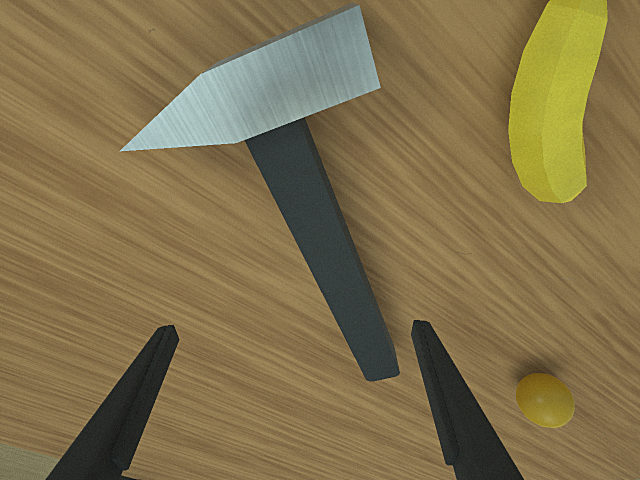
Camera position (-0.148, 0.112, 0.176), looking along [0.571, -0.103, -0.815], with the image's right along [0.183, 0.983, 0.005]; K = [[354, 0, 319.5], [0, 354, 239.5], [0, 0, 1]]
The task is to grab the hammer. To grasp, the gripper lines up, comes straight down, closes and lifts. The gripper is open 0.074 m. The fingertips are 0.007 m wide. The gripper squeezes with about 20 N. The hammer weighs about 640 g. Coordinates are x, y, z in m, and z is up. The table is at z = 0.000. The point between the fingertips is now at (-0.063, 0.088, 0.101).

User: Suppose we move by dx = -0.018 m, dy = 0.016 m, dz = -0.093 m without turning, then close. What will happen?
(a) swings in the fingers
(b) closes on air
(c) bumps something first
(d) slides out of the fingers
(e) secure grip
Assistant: a

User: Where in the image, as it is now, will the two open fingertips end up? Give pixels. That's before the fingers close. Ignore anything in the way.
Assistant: (254, 156) and (403, 152)

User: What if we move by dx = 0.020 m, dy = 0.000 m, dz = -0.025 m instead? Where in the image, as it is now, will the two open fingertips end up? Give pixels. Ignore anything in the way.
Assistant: (217, 315) and (400, 311)
